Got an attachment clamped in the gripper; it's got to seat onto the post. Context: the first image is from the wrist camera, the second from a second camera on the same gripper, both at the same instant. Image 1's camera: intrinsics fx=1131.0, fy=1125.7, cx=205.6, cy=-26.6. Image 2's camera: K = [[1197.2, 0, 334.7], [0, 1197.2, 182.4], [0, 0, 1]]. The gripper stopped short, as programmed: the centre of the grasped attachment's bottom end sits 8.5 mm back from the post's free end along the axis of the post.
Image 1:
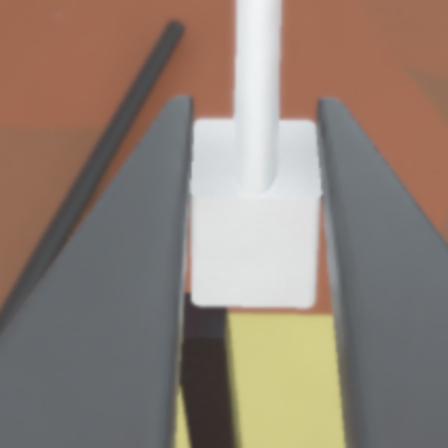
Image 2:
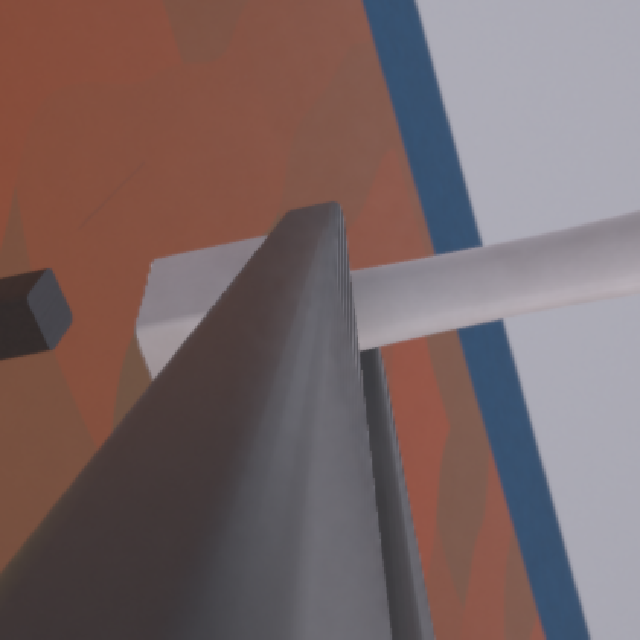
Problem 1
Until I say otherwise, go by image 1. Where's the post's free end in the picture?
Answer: (199, 315)

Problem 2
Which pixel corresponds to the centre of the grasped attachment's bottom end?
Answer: (252, 264)

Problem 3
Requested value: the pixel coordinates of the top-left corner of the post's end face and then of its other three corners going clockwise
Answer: (176, 292), (228, 293), (224, 338), (170, 337)

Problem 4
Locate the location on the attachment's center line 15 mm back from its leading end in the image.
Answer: (255, 148)

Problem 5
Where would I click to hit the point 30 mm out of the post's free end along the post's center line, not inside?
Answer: (174, 113)

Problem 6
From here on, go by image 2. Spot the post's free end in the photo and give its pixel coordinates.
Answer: (50, 308)

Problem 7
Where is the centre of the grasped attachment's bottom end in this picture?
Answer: (163, 349)

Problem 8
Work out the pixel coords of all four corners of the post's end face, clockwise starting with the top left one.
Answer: (50, 264), (74, 318), (51, 353), (25, 297)

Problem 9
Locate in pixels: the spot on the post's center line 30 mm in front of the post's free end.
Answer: (376, 240)

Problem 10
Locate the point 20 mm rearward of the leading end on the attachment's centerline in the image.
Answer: (385, 303)

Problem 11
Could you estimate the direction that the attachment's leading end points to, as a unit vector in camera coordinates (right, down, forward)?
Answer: [-0.97, 0.21, 0.11]

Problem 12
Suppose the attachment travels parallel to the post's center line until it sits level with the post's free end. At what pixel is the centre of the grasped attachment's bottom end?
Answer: (77, 365)

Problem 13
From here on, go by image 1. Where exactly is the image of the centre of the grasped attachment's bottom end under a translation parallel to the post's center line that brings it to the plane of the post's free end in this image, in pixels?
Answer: (256, 316)

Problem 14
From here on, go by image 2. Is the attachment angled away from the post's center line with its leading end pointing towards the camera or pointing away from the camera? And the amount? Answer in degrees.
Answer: 9 deg towards

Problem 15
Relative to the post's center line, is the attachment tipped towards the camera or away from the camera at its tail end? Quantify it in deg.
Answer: 9 deg away

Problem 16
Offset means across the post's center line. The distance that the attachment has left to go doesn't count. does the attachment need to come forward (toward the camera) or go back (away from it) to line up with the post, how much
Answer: forward, 3 mm

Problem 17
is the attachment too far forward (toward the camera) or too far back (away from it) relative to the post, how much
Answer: too far back, 3 mm

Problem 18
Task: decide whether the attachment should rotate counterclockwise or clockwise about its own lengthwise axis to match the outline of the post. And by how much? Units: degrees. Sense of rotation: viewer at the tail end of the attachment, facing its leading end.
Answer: 3 deg clockwise

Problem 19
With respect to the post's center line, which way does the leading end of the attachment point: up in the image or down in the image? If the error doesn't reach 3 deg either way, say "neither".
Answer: neither

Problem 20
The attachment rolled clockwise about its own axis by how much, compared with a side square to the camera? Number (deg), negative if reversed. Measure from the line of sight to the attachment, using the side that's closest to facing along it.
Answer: -32
